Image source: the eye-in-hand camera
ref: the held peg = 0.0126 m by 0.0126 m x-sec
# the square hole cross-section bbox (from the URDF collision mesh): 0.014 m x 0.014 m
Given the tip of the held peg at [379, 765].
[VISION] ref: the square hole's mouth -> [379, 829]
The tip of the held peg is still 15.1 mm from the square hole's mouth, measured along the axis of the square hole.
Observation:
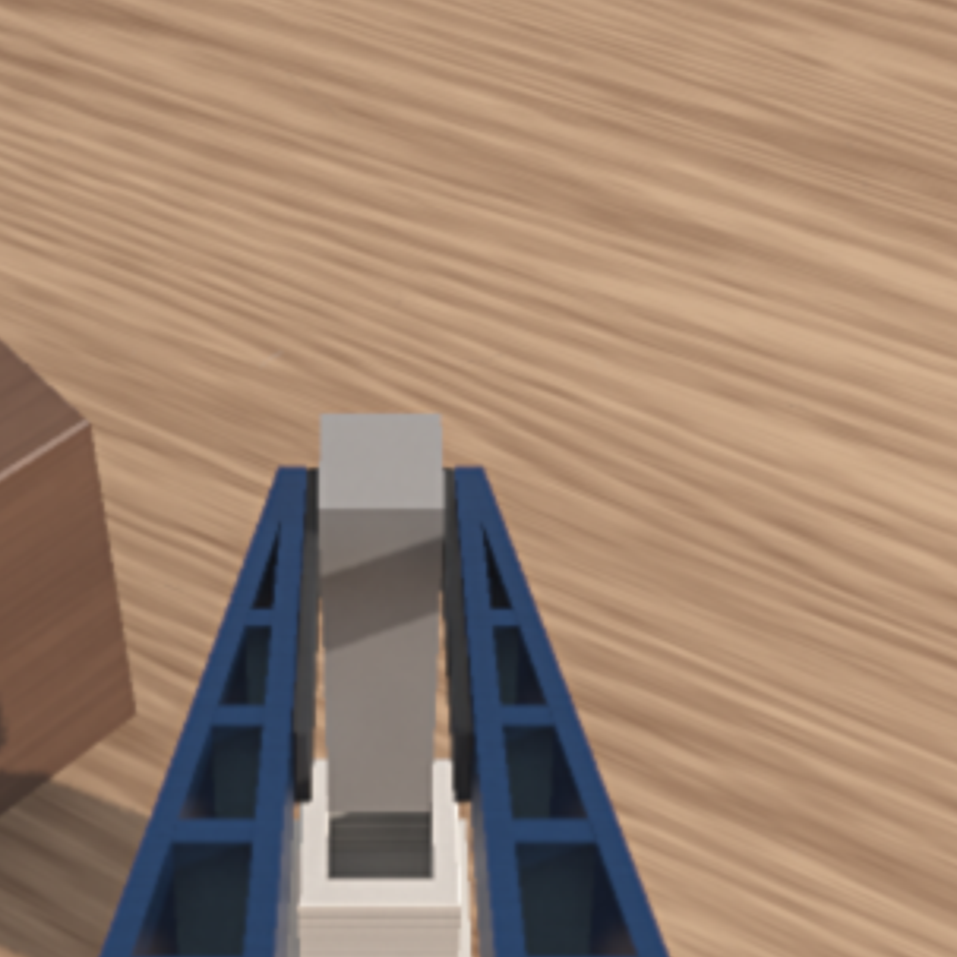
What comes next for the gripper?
It's lined up and straight, so guide it straight in.
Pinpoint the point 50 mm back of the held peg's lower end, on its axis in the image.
[380, 514]
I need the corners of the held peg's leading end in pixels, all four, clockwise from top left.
[329, 721], [429, 721], [431, 811], [328, 811]
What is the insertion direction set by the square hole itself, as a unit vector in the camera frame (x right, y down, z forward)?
[0.00, 0.73, 0.68]
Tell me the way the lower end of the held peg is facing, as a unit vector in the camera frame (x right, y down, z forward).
[0.00, 0.73, 0.68]
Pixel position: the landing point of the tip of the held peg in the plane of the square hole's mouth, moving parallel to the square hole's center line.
[379, 827]
